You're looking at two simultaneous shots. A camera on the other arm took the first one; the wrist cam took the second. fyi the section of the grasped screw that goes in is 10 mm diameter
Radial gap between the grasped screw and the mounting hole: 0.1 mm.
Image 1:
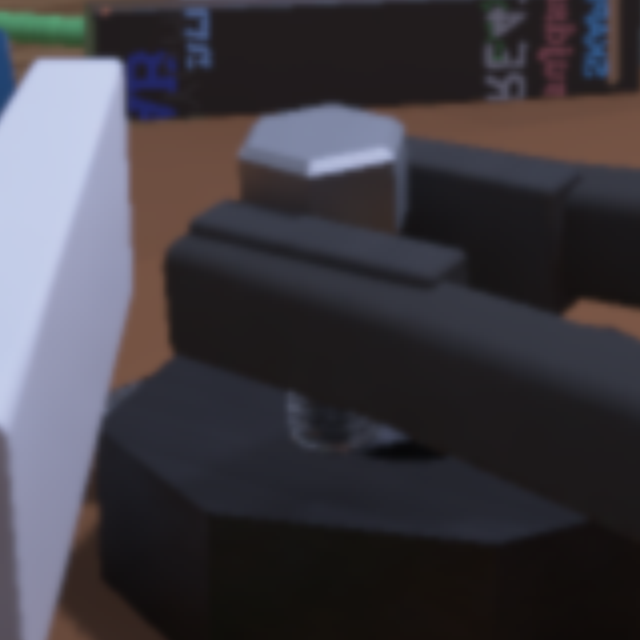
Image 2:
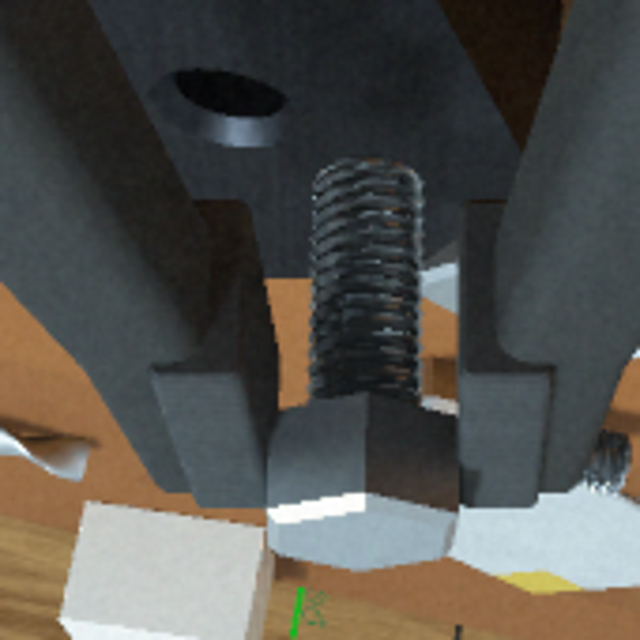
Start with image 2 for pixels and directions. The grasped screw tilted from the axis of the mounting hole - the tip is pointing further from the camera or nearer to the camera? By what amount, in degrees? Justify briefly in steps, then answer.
If it were straight, the grasped screw would be seen about 64° from end-on
It's seen about 60° from end-on
Its rear end leans 64 - 60 = 4° nearer to the camera, so its tip points further from the camera
Answer: further, 4°

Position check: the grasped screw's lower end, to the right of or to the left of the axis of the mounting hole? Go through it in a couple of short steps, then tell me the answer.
Tip at (368, 181), mounting hole at (226, 109)
Gap along the axis ≈ 5.2 mm
Pushed straight in, it lands at (377, 130)
Its miss has a component of 152.8 px to the right
Scale that way ≈ 11.09 px/mm
Offset = 152.8 / 11.09 = 13.8 mm
Answer: right

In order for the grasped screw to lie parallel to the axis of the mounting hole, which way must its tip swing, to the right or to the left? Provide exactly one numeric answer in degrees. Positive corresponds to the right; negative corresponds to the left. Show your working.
Tip at (368, 181)
30 mm back along its center line: (362, 495)
If it were straight, that would be at (311, 498)
The difference has a component of 48.1 px to the right
At about 11.92 px/mm, that's 48.1 / 11.92 = 4.0 mm
Its rear end leans asin(4.0 / 30) = 8° that way, so its tip points to the left
Answer: 8
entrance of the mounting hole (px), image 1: (408, 439)
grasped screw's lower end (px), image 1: (336, 432)
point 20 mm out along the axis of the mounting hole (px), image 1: (408, 267)
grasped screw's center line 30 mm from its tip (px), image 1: (323, 169)
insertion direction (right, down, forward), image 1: [0.00, 0.98, 0.22]
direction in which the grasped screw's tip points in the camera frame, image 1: [0.04, 0.93, 0.37]
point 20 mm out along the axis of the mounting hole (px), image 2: (183, 310)
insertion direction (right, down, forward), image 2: [0.15, -0.93, 0.33]
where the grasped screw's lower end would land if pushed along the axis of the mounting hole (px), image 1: (337, 478)
